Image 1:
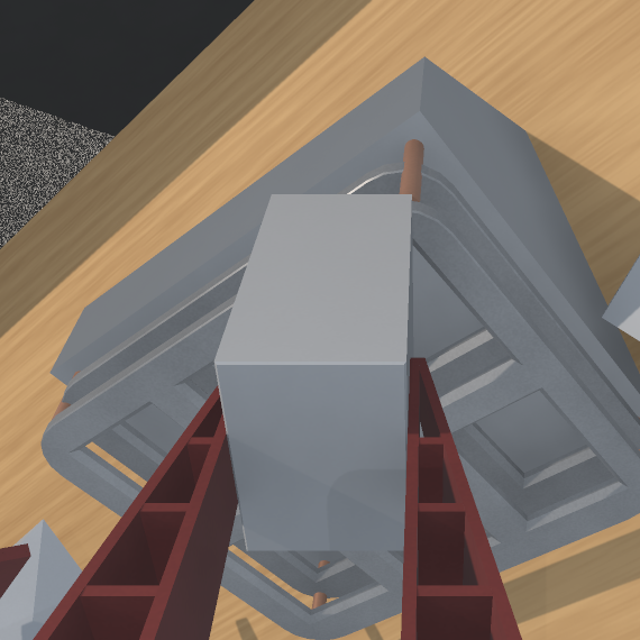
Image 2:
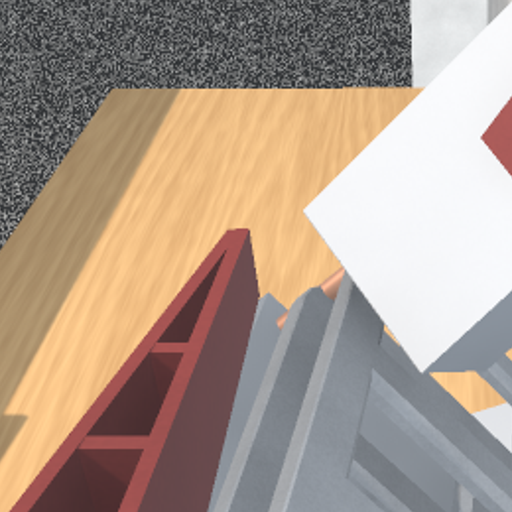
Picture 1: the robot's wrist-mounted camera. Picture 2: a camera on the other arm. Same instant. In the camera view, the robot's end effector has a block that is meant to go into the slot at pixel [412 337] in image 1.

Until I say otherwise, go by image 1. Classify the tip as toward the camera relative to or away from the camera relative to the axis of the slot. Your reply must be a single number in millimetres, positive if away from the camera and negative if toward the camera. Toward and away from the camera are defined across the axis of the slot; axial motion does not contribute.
-17.0
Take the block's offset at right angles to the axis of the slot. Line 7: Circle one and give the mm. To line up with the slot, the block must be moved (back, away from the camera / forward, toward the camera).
Back, away from the camera, 17.0 mm
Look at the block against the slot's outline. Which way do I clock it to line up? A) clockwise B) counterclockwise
B
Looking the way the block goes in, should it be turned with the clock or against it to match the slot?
Against it
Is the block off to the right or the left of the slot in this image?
The left
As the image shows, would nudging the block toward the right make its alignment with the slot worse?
No
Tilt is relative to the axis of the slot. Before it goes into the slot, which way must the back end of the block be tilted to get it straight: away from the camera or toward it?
The back end must be tilted 6° away from the camera.
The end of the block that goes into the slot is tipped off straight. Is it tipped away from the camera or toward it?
away
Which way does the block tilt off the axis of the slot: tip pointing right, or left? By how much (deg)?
Left, 1 degree
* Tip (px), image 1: (347, 279)
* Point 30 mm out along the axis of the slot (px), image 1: (406, 419)
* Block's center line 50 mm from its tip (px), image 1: (328, 406)
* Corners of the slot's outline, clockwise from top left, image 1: (307, 309), (408, 245), (512, 364), (414, 415)
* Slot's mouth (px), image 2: (462, 374)
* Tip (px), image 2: (396, 294)
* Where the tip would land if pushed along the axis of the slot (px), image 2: (386, 302)
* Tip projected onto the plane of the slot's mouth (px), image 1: (348, 272)
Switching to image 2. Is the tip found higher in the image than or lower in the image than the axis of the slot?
Higher
